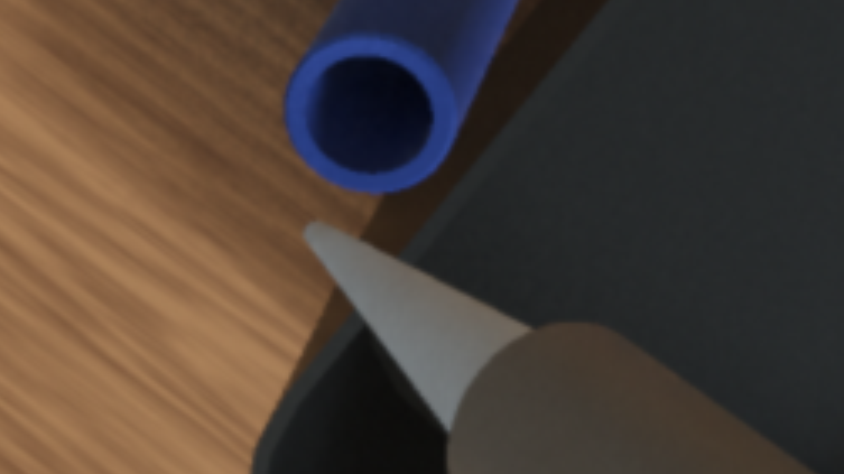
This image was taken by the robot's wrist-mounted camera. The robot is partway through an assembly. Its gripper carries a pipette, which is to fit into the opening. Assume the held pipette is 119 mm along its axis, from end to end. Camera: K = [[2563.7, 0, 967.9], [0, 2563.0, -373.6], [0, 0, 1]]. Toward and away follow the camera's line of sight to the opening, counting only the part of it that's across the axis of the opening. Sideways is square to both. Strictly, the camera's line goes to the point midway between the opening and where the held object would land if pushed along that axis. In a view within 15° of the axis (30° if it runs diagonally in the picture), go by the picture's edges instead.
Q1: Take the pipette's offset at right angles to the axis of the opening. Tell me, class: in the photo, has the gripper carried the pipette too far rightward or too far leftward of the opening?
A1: It has carried it too far rightward.
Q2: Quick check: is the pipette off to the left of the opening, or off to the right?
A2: It's off to the right.
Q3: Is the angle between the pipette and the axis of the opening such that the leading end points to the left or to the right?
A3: Left
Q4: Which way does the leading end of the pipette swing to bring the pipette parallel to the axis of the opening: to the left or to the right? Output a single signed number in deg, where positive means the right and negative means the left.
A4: 22
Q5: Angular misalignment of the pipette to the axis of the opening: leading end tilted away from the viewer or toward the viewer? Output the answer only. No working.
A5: Away
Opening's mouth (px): (369, 114)
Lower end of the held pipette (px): (316, 233)
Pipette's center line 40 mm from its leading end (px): (518, 403)
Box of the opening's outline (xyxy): [305, 54, 432, 174]
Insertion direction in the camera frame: [0.00, -0.23, 0.97]
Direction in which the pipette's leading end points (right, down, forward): [-0.52, -0.05, 0.85]
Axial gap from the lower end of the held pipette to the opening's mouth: 20.1 mm
